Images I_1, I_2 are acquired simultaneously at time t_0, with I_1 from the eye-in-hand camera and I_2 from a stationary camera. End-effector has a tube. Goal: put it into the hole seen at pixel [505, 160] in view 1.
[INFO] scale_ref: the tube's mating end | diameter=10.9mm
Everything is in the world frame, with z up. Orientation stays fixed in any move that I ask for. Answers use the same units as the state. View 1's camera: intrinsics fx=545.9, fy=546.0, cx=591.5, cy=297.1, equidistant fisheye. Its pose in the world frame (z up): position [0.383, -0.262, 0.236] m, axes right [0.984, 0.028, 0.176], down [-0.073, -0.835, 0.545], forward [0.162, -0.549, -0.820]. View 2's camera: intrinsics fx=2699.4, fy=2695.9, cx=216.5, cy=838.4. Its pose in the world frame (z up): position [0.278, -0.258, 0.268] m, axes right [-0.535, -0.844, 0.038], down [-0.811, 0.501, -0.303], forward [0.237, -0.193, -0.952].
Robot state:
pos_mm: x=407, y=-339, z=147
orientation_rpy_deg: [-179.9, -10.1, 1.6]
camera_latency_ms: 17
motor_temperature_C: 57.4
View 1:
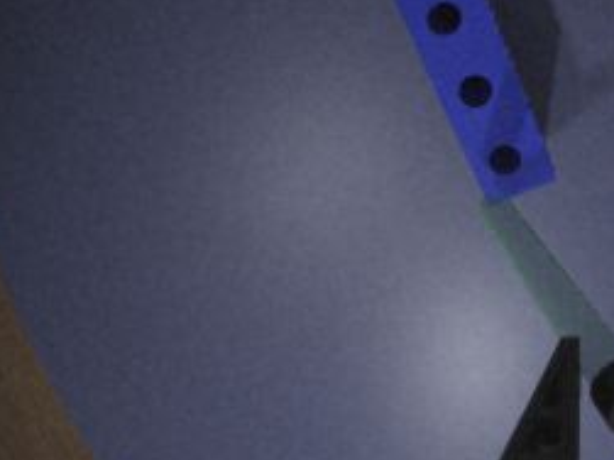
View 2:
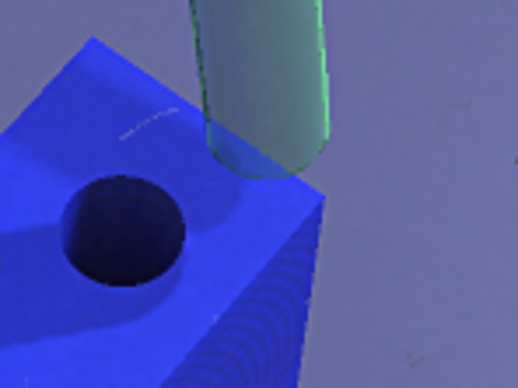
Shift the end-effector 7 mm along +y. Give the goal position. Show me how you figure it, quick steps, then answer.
Now at x=407, y=-339, z=147
Move by x=0, y=7, z=0
x: 407 + 0 = 407
y: -339 + 7 = -332
z: 147 + 0 = 147
=> x=407, y=-332, z=147

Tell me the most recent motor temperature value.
57.4 C

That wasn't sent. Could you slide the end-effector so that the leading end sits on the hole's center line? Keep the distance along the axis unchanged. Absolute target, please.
x=412, y=-327, z=147
